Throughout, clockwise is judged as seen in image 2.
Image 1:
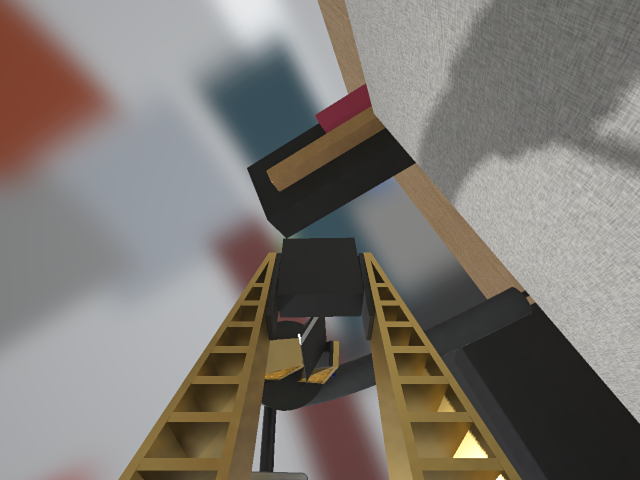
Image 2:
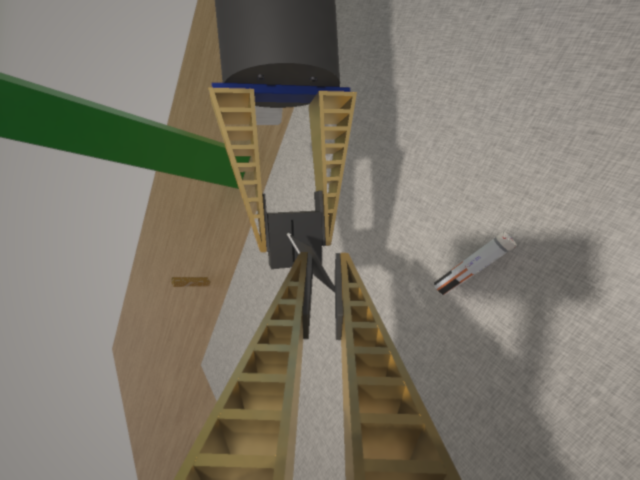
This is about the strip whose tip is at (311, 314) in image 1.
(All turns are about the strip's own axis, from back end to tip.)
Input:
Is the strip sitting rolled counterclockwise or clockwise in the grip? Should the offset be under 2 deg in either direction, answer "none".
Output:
Counterclockwise
